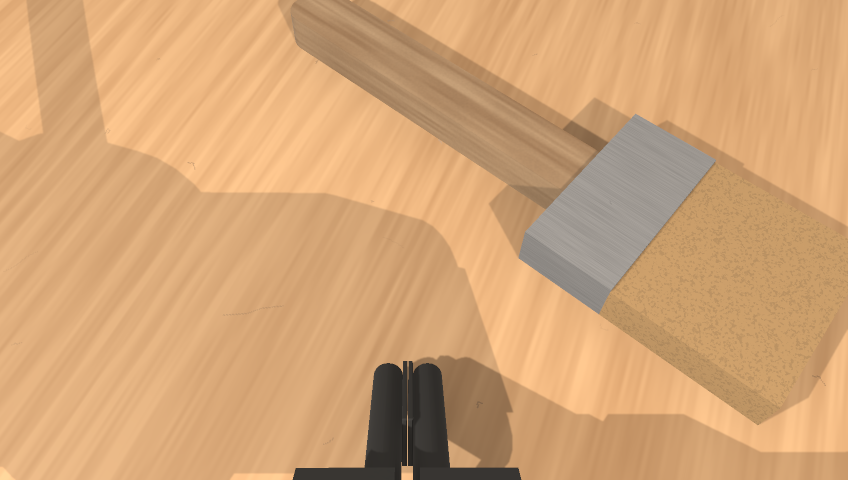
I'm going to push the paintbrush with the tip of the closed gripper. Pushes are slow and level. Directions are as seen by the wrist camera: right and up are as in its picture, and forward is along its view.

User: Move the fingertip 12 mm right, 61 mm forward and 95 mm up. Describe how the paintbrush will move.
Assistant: It slides, and turns clockwise by about 20° (seen from above).

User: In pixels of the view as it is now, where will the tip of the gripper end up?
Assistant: (448, 51)

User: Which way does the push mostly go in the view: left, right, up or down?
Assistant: up

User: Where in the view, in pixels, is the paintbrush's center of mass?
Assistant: (584, 187)

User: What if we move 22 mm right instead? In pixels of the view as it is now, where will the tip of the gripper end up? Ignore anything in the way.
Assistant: (501, 381)
